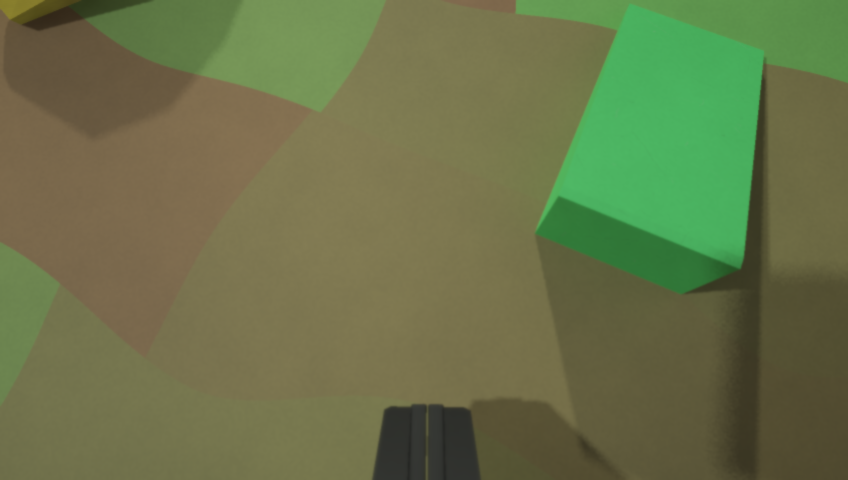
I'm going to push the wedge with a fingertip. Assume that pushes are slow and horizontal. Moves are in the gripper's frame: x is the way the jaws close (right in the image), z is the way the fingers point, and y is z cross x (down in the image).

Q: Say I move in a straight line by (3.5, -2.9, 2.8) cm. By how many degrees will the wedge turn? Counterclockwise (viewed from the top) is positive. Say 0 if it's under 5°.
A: 0
